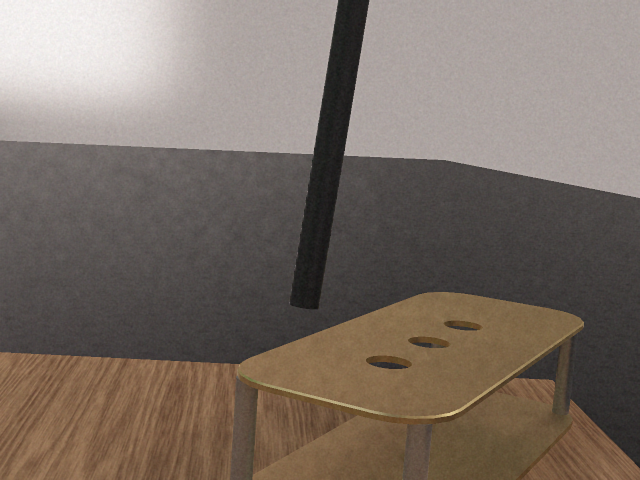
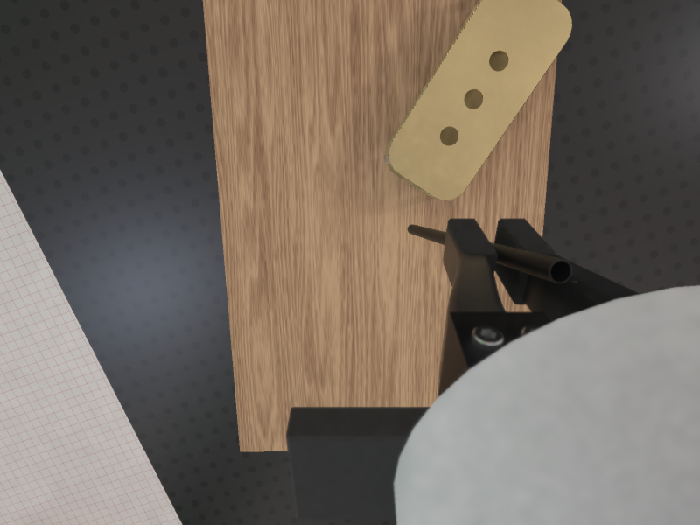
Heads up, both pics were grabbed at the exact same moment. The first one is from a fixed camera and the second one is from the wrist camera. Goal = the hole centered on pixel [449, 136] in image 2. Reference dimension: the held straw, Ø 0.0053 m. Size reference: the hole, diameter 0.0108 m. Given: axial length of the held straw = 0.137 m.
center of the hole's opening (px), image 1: (388, 362)
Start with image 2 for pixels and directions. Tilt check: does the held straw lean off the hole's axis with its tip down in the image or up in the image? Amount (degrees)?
4° down
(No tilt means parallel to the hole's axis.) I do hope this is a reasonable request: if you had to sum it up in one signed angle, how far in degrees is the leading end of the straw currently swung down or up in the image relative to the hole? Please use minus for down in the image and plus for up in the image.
-4°
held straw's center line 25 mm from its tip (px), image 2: (424, 232)
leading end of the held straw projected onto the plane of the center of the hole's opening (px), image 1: (294, 436)
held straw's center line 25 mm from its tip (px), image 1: (326, 164)
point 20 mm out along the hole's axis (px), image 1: (396, 278)
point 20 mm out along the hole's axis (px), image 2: (457, 133)
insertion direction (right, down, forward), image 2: [0.00, -0.21, 0.98]
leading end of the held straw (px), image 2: (412, 229)
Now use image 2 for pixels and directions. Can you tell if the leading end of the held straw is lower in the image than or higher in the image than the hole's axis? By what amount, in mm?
50.4 mm lower
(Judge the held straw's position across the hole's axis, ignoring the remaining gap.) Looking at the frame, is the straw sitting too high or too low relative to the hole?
Too low
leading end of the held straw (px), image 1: (303, 306)
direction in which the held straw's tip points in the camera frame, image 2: [-0.10, -0.13, 0.99]
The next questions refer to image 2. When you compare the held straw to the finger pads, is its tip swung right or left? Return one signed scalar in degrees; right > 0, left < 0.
-6
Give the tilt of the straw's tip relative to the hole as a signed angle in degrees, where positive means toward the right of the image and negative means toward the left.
-5°
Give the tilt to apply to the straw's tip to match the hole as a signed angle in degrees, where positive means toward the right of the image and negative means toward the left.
+5°
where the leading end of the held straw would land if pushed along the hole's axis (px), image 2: (406, 223)
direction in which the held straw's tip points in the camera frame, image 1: [-0.16, 0.98, 0.07]
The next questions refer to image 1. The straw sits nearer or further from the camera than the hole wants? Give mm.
Nearer, 52.5 mm.
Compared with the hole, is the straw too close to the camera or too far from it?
Too close
